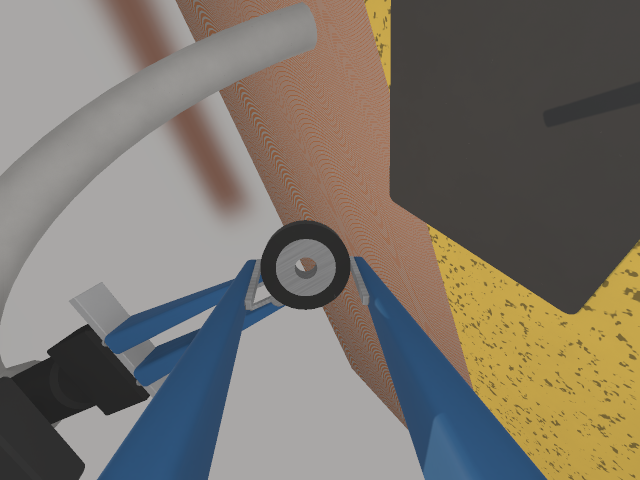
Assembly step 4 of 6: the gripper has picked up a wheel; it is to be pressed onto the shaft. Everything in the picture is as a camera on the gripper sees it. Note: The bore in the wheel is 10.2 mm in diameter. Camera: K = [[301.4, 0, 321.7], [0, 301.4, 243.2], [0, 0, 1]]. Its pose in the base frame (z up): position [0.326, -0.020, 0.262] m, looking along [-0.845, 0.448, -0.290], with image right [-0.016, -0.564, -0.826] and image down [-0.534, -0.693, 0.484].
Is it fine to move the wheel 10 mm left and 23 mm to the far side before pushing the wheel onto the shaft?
No. Swing the wheel's rear end 2 deg to the far side, pivoting on its leading end. Then make that move, and push it straight on.
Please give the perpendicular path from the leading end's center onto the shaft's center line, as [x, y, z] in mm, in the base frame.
[-14.6, -3.8, 19.8]
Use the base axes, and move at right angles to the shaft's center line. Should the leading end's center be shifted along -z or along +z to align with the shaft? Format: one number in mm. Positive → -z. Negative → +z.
-20
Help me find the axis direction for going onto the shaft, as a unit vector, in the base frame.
[-0.67, 0.64, -0.38]
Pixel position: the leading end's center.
(305,261)
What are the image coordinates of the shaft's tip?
(278,299)
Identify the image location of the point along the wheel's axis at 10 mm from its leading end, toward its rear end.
(305,267)
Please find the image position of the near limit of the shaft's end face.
(279,292)
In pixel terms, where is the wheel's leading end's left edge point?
(263,255)
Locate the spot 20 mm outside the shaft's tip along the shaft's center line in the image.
(274,318)
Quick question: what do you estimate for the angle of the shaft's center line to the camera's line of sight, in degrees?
26
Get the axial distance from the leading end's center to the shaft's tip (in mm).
2
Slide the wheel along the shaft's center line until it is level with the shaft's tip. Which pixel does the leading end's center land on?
(305,260)
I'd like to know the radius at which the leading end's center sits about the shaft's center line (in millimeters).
25
